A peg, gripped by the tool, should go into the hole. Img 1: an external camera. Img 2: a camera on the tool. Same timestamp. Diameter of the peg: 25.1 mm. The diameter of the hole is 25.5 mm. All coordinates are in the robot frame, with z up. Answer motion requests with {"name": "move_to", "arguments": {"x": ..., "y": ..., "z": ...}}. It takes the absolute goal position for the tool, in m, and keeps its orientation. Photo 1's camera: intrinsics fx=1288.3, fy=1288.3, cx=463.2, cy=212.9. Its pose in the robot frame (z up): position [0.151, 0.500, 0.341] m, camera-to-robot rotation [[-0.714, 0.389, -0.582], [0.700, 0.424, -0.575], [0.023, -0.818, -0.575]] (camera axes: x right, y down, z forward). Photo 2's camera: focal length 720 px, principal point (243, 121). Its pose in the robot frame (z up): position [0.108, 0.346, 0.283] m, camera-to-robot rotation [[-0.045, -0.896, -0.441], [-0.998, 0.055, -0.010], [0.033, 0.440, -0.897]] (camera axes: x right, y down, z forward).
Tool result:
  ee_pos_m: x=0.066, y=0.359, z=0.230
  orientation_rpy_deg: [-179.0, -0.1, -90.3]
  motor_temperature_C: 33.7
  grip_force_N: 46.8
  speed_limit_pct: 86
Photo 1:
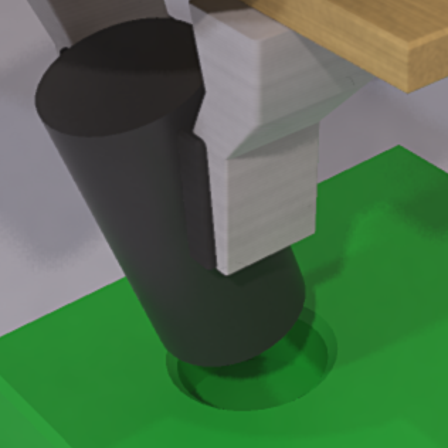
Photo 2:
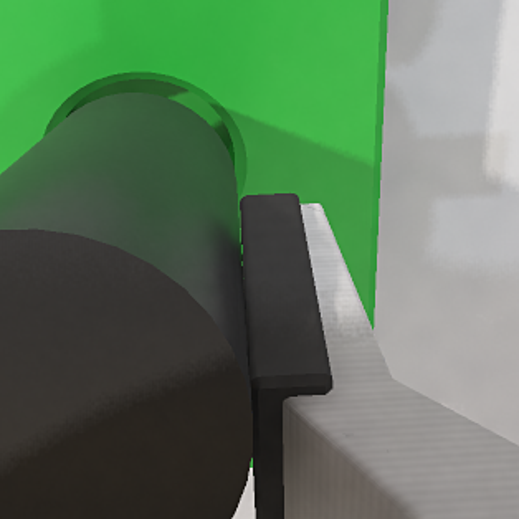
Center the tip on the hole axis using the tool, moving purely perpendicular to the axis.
{"name": "move_to", "arguments": {"x": 0.063, "y": 0.359, "z": 0.230}}

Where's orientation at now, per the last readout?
[-179.0, -0.1, -90.3]

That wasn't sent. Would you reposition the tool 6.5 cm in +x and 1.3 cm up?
{"name": "move_to", "arguments": {"x": 0.131, "y": 0.359, "z": 0.243}}
